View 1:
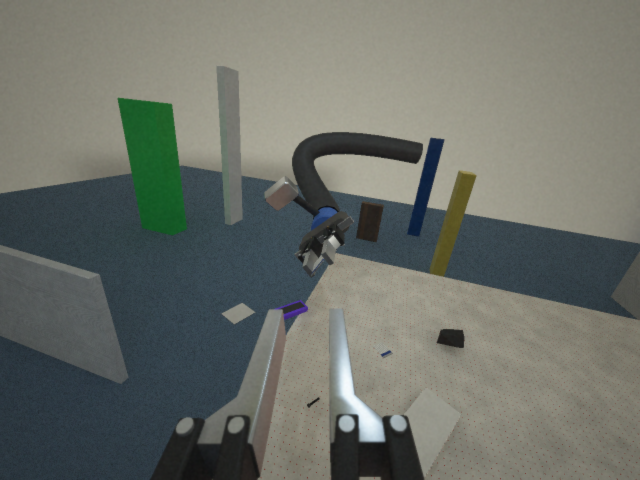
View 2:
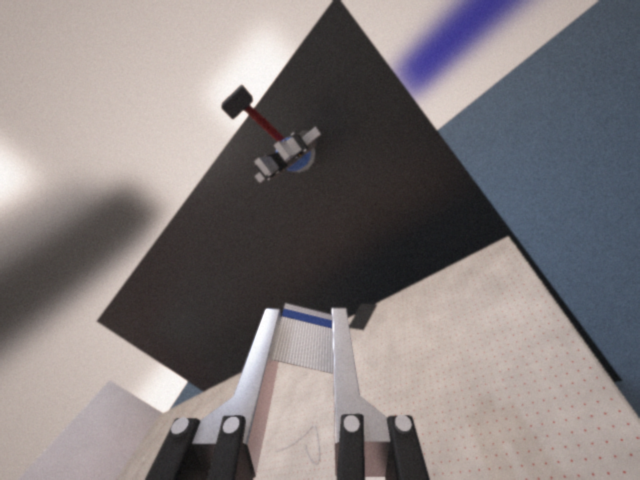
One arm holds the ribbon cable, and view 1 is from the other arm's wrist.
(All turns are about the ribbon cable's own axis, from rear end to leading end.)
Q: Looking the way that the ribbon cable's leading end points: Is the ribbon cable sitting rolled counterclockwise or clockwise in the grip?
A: clockwise
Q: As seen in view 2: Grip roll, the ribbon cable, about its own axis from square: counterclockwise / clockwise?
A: clockwise
